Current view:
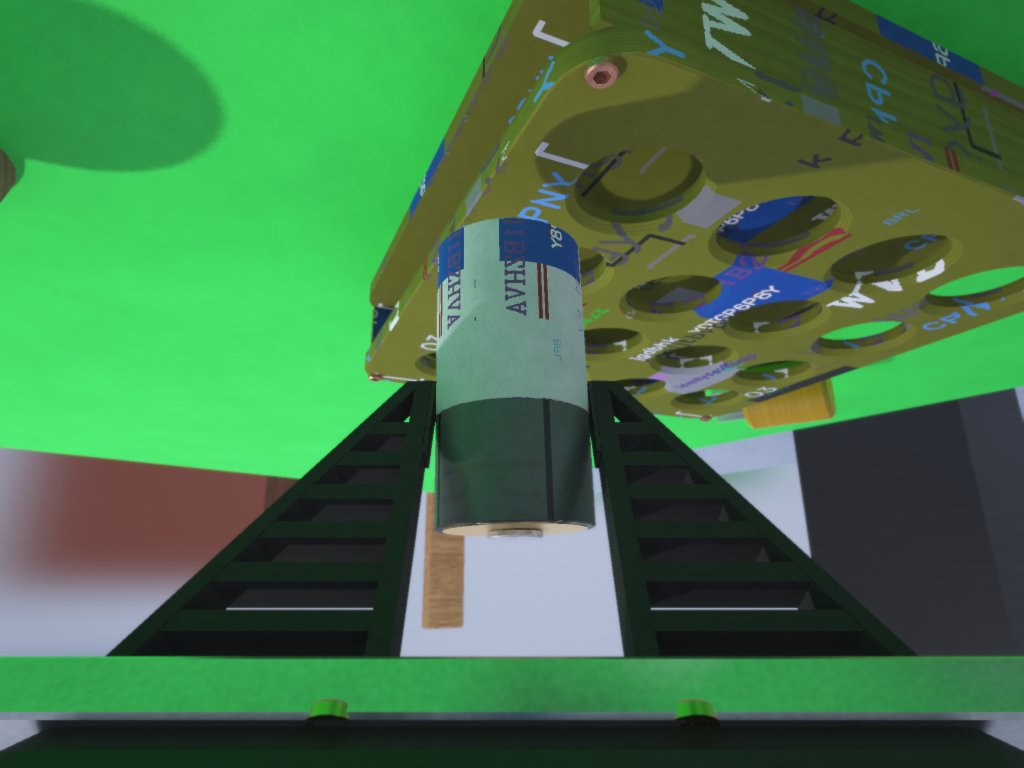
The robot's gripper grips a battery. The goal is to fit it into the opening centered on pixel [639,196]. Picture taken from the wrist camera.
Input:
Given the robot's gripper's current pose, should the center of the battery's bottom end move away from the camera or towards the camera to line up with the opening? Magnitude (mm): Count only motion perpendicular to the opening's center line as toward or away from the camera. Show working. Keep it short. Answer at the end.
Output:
Leading end at (508, 255), opening at (639, 196)
Gap along the axis ≈ 17.7 mm
Pushed straight in, it lands at (508, 174)
Its miss has a component of 32.0 px towards the camera
Scale that way ≈ 3.01 px/mm
Offset = 32.0 / 3.01 = 10.6 mm
So: away, 10.6 mm

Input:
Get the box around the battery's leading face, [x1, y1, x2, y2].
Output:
[438, 216, 578, 286]

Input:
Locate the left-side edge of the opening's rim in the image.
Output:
(574, 201)

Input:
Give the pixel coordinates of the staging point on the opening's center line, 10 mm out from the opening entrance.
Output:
(642, 239)

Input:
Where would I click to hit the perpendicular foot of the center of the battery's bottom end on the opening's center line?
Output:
(645, 273)
